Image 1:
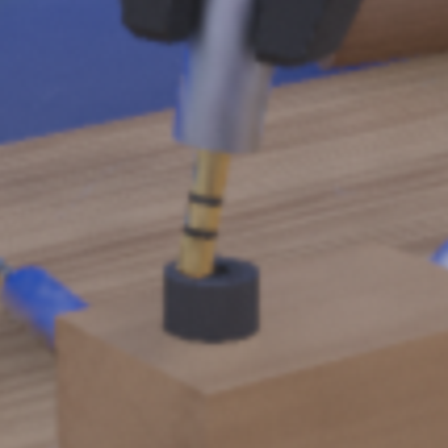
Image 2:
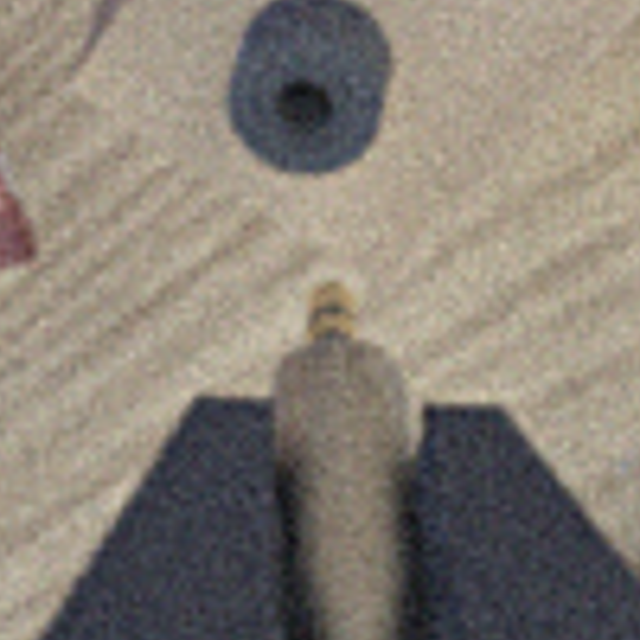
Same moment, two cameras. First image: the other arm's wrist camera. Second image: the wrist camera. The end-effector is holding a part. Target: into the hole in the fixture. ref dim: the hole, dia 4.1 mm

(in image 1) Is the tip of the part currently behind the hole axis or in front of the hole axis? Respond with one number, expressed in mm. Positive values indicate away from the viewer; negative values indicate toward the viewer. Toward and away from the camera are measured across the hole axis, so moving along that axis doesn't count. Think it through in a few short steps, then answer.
Image 1: tip at [193, 273], hole at [211, 270]
Image 2: tip at [330, 301], hole at [304, 106]
Let g be the gap along the axis, d the offset away from image 1's camera, and s the offset to the right in image 1
s ≈ -1.9 mm
In image 1 it looks -0.3 mm out along the axis: 0.95 g + 0.32 d = -0.3
In image 2 it looks 12.5 mm out along the axis: 0.47 g - 0.75 d - 0.45 s = 12.5
Solving: g = 4.1 mm, d = -13.0 mm
Answer: -13.0

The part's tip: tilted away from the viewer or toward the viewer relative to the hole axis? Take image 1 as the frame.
toward

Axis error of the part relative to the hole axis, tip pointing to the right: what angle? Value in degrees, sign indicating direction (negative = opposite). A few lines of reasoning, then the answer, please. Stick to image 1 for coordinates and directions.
Tip at [193, 273]
20 mm back along its center line: [225, 85]
If it were straight, that would be at [193, 84]
The difference has a component of 32.3 px to the right
At about 10.12 px/mm, that's 32.3 / 10.12 = 3.2 mm
Its back end leans asin(3.2 / 20) = 9° that way, so its tip points to the left
Answer: -9

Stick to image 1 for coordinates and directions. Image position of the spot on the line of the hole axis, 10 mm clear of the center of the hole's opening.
[211, 184]

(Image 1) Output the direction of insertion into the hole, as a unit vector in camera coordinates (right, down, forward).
[0.04, 0.96, 0.26]

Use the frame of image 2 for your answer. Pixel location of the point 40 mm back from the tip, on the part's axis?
[352, 619]

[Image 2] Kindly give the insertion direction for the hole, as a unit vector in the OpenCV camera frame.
[0.14, -0.59, 0.79]

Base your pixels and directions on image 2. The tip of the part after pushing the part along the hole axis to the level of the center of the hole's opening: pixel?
[337, 271]

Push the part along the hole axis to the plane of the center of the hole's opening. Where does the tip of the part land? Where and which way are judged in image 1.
[193, 309]

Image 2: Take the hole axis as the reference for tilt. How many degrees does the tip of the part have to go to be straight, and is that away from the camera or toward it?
7°, toward the camera

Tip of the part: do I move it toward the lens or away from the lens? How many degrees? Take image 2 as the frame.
Toward the lens, 7°
